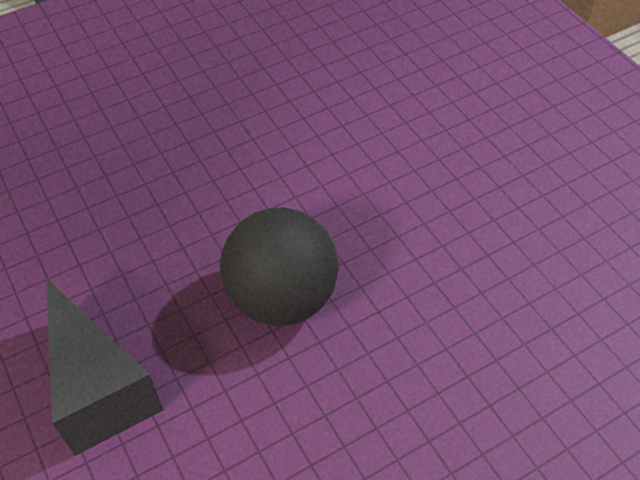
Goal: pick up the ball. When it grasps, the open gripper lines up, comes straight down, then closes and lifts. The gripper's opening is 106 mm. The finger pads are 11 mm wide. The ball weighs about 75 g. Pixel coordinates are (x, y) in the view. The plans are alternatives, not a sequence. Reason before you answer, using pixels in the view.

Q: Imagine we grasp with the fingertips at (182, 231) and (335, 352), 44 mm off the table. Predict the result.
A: Way in: clear.
The fingers overlap it by 12 mm from their tips.
They meet a corner or a slope.
That's too steep for friction to hold.
Answer: It slips out as the fingers close.

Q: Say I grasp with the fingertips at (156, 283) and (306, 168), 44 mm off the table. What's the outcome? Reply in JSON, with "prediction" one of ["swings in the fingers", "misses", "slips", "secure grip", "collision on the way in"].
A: Way in: clear.
The fingers overlap it by 6 mm from their tips.
They meet a corner or a slope.
That's too steep for friction to hold.
Answer: {"prediction": "slips"}

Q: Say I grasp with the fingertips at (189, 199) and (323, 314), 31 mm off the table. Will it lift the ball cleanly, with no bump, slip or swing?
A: Way in: clear.
The fingers overlap it by 32 mm from their tips.
Width at the pads: 61 mm
Once gripped, the pads press on it head-on.
Weight: about 75 g
Center of mass: (279, 266), 4 mm horizontally from the middle of where it's gripped
The pads can hold that.
Answer: Yes
